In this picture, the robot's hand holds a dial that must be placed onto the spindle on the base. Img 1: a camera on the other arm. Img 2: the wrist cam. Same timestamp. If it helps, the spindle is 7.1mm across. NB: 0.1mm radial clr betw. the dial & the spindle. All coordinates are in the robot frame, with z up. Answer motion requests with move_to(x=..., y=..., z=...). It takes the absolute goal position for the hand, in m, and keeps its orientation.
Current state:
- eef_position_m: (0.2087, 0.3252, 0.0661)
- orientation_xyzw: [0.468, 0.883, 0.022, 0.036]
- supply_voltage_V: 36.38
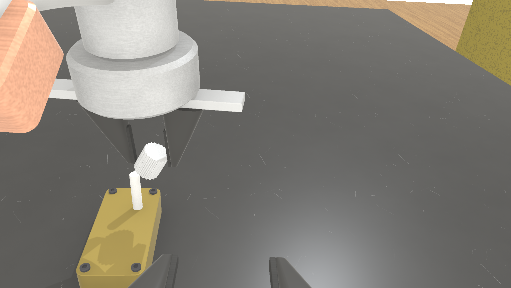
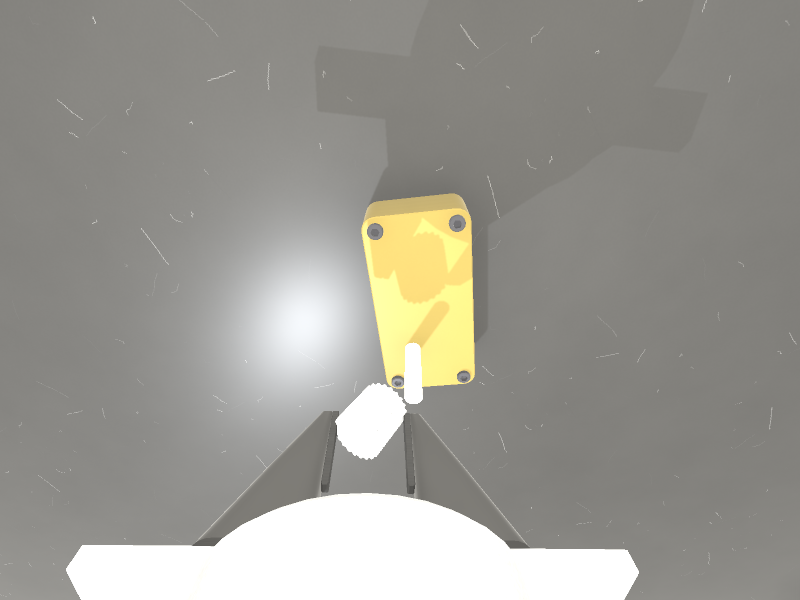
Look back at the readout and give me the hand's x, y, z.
(0.2087, 0.3252, 0.0661)
